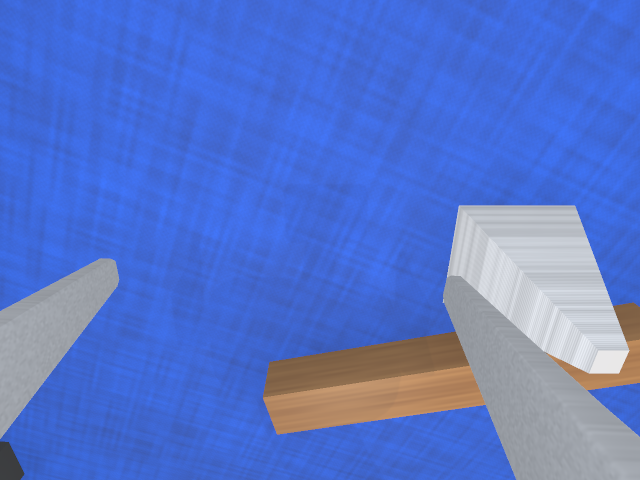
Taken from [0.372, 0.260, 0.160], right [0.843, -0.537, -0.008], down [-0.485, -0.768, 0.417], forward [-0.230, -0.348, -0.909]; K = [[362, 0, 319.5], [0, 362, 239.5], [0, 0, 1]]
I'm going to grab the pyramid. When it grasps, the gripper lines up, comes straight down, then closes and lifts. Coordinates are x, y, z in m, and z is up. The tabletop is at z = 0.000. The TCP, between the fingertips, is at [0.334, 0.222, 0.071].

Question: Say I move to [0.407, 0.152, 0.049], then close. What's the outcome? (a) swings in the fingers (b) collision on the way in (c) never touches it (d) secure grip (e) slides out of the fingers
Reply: d
